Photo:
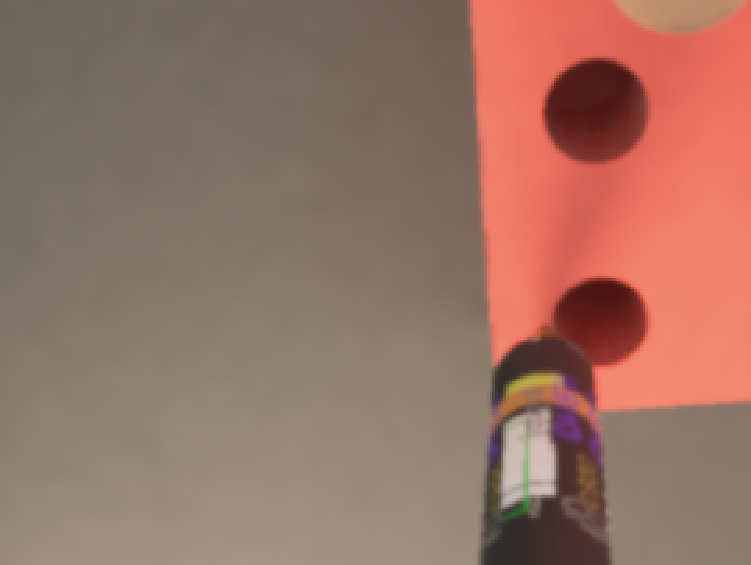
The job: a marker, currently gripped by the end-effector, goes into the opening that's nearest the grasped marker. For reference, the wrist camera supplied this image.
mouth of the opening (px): (600, 323)
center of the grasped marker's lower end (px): (544, 328)
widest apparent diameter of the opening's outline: 99 px
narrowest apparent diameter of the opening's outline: 89 px
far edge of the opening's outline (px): (610, 366)
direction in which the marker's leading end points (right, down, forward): [-0.02, -0.47, 0.88]
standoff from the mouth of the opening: 0.02 cm
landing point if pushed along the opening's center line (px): (543, 327)
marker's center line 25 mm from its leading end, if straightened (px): (557, 394)

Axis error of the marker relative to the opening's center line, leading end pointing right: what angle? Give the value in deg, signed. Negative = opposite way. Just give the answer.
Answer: 4
